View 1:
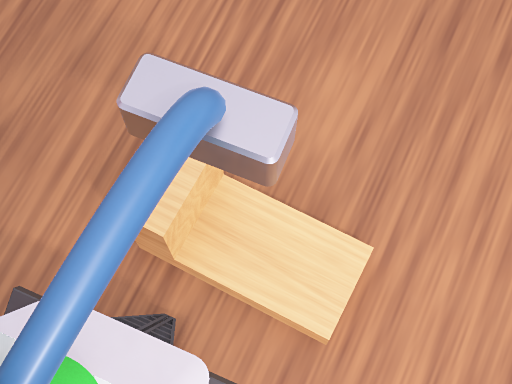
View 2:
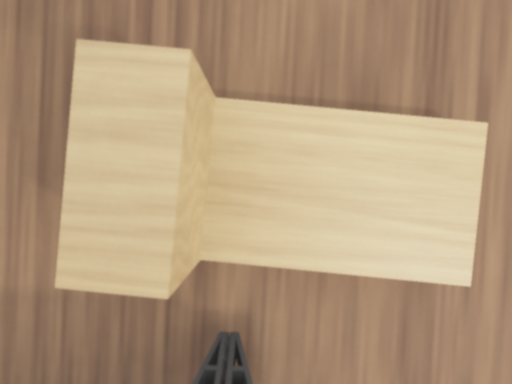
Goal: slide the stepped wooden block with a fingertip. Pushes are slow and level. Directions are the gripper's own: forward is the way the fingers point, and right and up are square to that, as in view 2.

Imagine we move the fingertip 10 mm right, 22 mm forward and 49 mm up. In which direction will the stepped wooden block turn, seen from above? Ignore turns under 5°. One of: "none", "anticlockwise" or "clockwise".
none

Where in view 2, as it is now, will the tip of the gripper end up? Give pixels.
[261, 188]

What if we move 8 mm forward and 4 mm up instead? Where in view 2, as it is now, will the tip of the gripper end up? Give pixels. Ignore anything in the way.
[231, 316]
